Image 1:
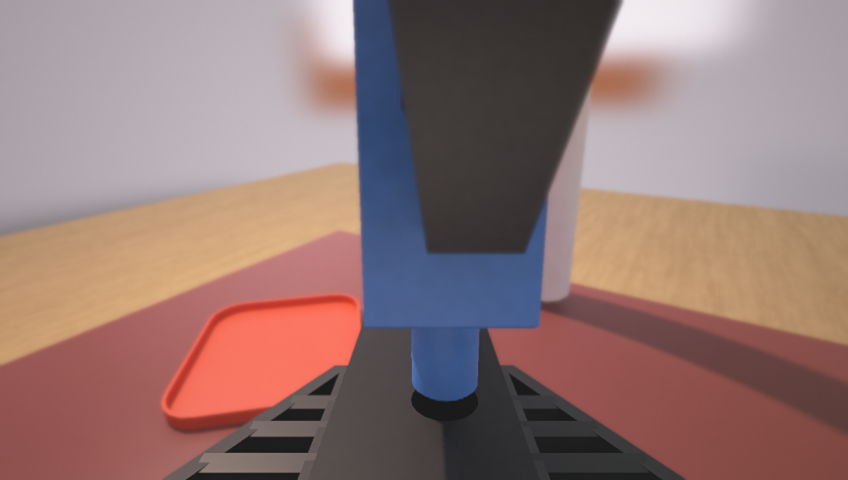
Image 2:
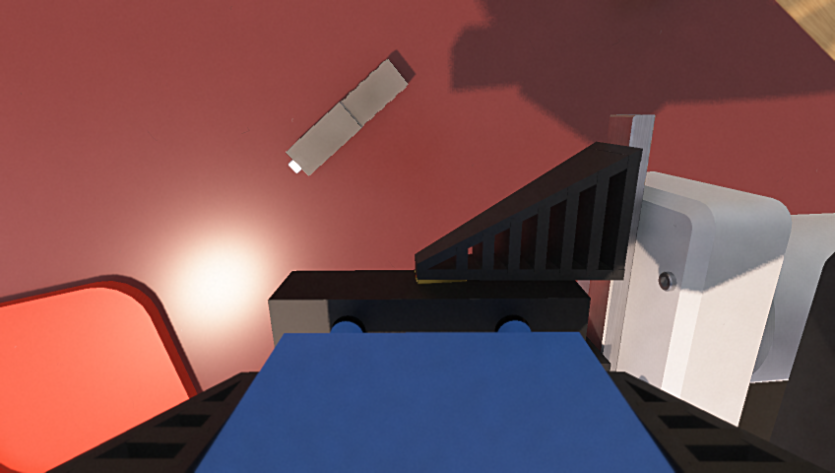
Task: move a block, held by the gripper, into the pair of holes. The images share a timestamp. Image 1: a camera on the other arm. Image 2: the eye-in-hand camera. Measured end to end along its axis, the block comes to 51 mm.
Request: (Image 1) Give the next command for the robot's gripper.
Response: It's lined up and straight, so push it straight in.
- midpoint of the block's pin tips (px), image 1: [438, 317]
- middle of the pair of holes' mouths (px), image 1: [438, 328]
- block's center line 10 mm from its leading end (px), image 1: [439, 266]
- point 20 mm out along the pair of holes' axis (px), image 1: [439, 225]
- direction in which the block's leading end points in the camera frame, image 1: [0.00, 0.97, 0.23]
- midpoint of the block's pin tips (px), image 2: [430, 334]
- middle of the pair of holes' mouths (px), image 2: [429, 330]
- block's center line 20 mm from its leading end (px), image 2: [430, 384]
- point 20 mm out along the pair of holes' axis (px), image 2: [430, 377]
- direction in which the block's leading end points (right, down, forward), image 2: [0.02, -0.30, 0.95]
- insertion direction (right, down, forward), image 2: [0.02, -0.30, 0.95]
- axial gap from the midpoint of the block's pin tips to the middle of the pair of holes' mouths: 2.3 mm
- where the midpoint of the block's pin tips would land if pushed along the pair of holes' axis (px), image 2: [429, 330]
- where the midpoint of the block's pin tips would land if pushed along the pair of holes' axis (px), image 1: [438, 328]
